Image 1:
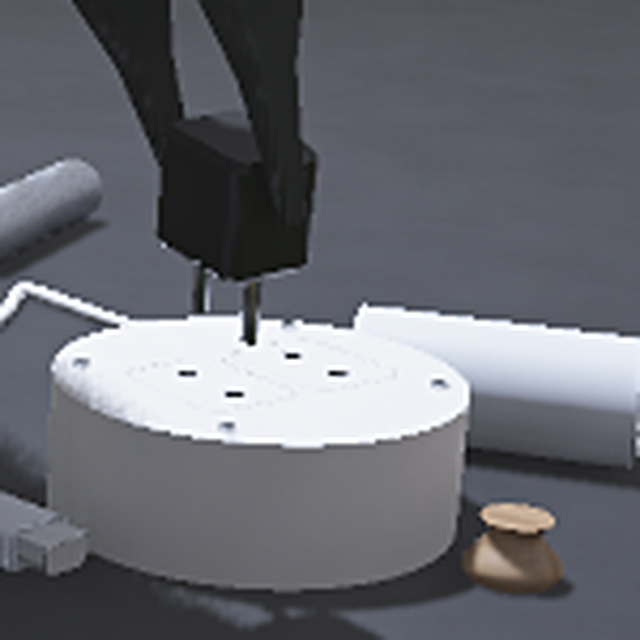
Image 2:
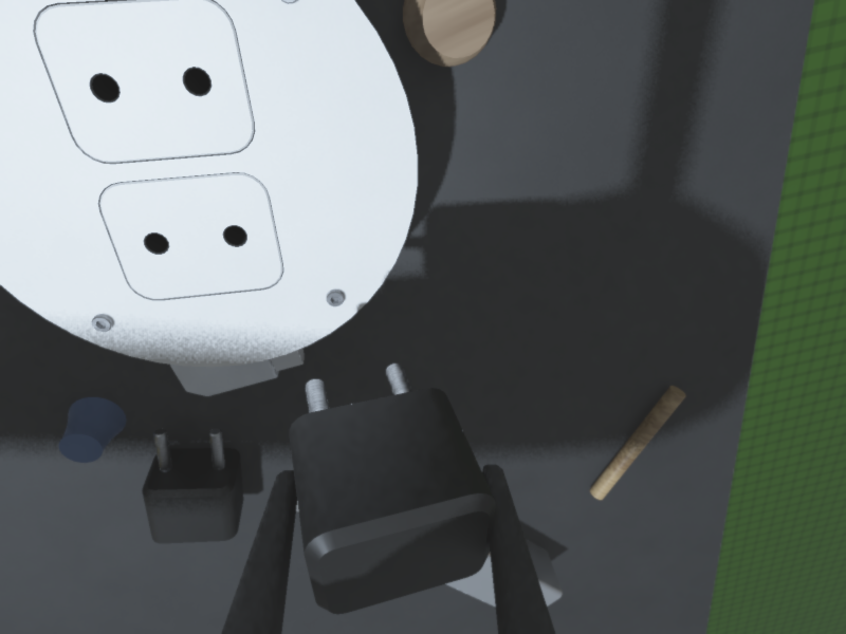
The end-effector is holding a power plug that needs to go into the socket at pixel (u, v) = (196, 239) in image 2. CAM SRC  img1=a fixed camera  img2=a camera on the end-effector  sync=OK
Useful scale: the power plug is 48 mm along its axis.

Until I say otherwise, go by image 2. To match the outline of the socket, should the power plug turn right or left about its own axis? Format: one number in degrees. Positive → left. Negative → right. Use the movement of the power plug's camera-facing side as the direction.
1
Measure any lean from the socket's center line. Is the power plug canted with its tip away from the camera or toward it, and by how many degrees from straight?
Tip toward the camera, 2°
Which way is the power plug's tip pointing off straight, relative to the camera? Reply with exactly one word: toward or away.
toward
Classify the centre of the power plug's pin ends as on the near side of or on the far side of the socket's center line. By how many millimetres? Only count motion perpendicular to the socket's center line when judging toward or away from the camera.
Far side, 13 mm
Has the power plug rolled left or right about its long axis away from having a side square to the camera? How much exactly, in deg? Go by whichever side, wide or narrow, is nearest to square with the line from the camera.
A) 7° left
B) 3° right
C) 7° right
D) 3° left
C
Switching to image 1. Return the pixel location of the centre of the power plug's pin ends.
[224, 326]
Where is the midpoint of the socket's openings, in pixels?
[210, 383]
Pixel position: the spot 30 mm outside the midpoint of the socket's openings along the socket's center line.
[217, 271]
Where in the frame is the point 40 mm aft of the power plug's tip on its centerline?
[238, 169]
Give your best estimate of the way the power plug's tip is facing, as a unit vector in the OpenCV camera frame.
[-0.06, 0.86, 0.51]
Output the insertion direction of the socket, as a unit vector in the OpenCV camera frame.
[-0.05, 0.93, 0.35]
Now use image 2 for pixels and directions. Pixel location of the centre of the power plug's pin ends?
[355, 376]
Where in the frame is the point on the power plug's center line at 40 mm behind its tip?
[396, 523]
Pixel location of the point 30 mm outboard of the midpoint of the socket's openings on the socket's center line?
[164, 299]
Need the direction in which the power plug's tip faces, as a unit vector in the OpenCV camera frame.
[-0.28, -0.58, 0.77]
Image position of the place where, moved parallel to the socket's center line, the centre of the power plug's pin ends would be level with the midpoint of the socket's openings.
[351, 315]
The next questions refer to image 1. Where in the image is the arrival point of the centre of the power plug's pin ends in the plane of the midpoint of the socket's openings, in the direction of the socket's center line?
[217, 439]
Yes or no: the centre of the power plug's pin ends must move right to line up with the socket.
No
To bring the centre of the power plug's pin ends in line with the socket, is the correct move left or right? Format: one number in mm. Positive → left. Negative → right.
3
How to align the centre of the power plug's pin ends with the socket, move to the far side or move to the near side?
Far side
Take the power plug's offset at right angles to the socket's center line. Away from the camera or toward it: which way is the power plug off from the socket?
toward
